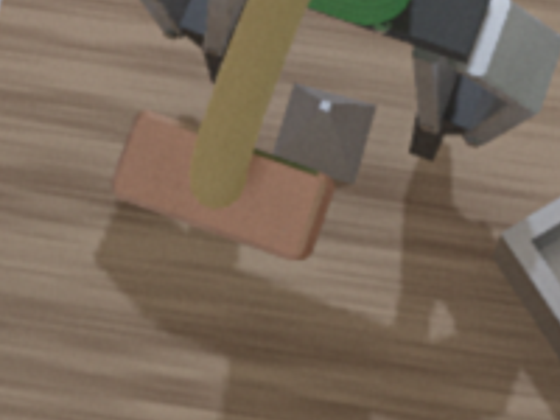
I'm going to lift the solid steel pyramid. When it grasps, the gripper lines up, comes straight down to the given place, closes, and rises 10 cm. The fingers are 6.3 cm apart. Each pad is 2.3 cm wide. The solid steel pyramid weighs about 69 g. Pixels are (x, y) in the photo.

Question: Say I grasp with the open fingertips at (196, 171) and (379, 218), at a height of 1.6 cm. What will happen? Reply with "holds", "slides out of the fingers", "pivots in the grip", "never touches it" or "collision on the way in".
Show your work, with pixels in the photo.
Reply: Way in: clear.
Between the pads: nothing. They close 1.2 cm to the side of it.
Answer: never touches it
